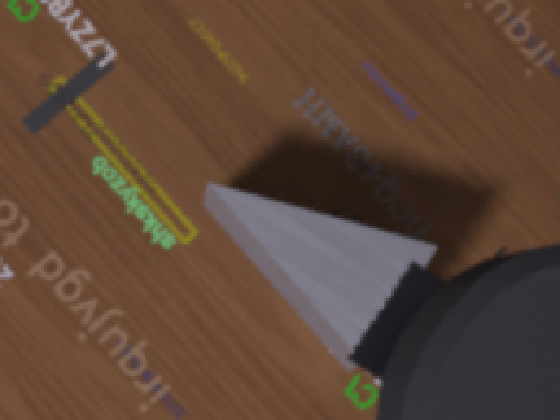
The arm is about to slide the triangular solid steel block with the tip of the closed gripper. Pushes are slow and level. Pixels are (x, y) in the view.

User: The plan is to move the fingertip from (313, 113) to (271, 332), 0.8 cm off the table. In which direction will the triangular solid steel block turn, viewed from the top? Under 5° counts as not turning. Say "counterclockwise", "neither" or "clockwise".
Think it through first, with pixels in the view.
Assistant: In the view, it goes mostly down.
The center of mass is at (328, 272). Projected to the push's height, it's at (324, 276).
The push's line passes left of the center of mass.
Pushing down, left of the center of mass, turns it counterclockwise.
Answer: counterclockwise
